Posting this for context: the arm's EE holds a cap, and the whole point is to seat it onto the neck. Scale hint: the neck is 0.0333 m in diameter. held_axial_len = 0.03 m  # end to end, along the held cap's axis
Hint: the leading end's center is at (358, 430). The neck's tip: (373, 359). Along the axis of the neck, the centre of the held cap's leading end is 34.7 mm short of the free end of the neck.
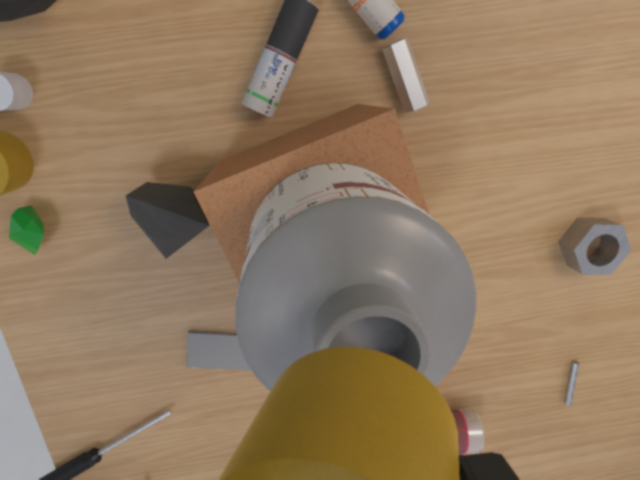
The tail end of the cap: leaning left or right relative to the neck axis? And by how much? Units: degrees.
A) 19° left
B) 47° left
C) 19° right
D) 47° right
A
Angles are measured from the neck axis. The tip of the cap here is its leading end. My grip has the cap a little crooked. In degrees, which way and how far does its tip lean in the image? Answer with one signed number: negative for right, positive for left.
-19°
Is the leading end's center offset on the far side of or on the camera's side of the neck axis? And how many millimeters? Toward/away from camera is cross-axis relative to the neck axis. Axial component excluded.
camera's side, 8 mm
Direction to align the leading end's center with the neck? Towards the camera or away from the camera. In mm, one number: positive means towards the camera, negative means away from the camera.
-8
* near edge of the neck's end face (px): (359, 311)
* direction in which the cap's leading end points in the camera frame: [0.25, -0.30, 0.92]
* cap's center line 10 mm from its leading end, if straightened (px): (367, 468)
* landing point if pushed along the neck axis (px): (337, 344)
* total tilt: 20°
